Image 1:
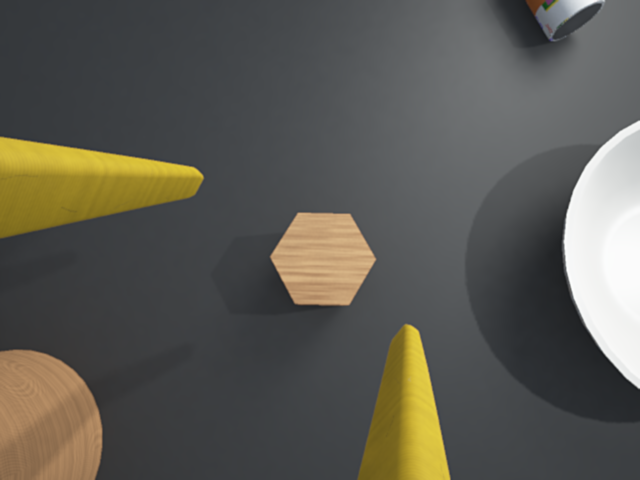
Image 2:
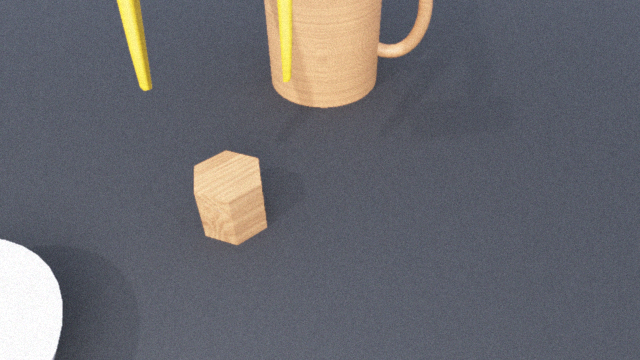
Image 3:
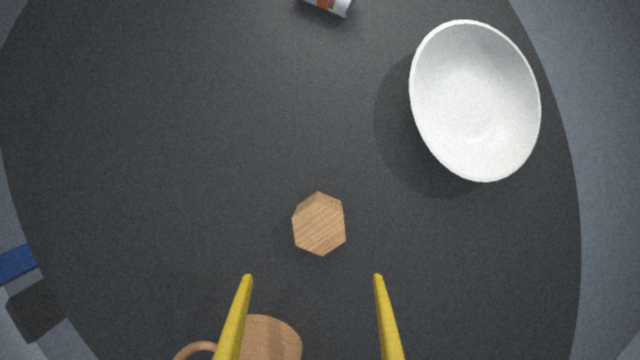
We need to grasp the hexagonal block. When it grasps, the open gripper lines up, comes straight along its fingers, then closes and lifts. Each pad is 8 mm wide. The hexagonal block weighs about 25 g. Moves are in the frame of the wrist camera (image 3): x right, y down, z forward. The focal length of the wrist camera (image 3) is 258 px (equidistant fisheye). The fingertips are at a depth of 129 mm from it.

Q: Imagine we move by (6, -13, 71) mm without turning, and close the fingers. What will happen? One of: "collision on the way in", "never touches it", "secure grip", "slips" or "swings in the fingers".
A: secure grip

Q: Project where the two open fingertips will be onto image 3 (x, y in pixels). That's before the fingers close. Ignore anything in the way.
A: (280, 229) and (362, 228)

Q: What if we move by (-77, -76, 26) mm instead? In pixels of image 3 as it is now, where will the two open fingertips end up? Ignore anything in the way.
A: (158, 147) and (241, 140)

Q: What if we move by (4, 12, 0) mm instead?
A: (259, 296) and (378, 296)
